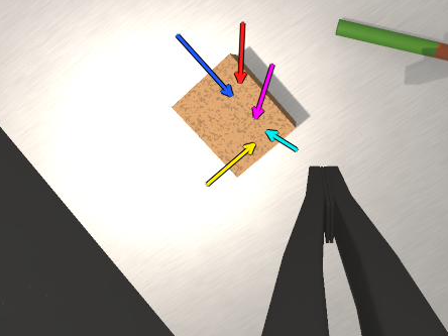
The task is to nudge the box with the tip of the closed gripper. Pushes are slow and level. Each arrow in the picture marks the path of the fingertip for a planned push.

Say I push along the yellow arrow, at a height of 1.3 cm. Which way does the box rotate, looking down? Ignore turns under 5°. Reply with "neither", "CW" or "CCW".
CCW
